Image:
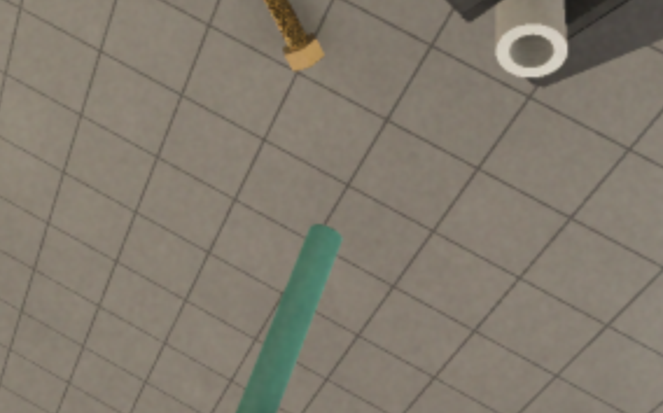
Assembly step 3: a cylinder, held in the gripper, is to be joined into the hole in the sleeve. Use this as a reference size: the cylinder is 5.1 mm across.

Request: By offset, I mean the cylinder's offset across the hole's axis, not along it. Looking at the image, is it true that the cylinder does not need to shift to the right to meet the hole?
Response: No
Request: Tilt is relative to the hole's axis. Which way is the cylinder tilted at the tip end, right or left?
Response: Right
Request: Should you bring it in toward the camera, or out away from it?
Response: In toward the camera
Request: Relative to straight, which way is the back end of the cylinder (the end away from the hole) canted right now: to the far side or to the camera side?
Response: Far side
